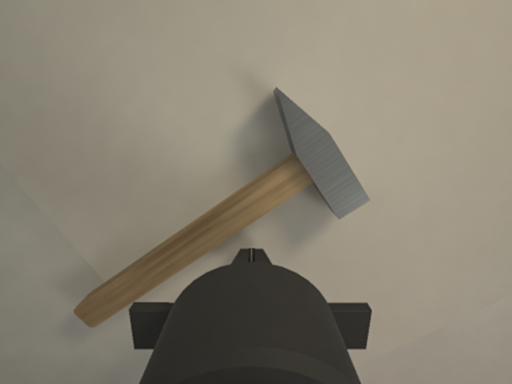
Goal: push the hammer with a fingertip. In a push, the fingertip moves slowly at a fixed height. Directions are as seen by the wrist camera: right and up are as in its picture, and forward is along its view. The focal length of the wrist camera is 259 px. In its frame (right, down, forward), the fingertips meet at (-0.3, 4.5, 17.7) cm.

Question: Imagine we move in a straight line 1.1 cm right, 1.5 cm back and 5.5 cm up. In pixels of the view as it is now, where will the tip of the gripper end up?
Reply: (268, 174)

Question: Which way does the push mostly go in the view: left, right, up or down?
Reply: up

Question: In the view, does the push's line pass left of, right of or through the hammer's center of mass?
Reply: Left of it

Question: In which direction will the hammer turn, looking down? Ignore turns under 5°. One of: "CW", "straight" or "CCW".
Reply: CW
